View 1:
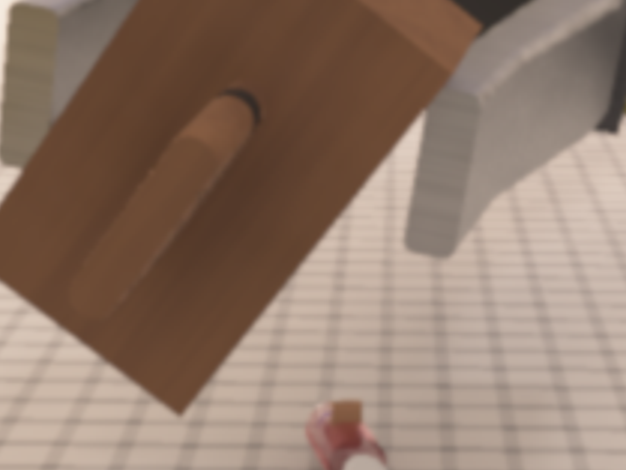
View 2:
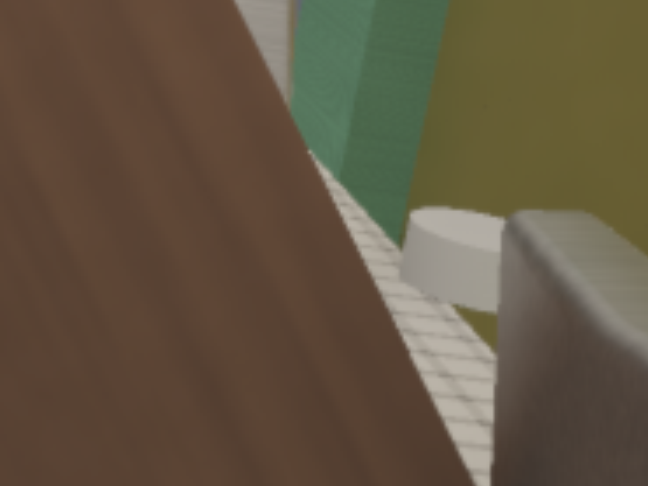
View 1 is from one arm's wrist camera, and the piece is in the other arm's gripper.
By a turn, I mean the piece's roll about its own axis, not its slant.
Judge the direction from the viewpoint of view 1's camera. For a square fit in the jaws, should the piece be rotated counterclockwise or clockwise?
counterclockwise

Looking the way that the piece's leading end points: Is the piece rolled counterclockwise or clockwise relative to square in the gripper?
counterclockwise

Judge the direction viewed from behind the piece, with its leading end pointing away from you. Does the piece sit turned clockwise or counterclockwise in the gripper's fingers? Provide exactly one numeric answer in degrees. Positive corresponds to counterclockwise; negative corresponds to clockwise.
28.0

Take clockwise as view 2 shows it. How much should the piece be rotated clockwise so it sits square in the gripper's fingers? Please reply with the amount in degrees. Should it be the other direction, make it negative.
28.0
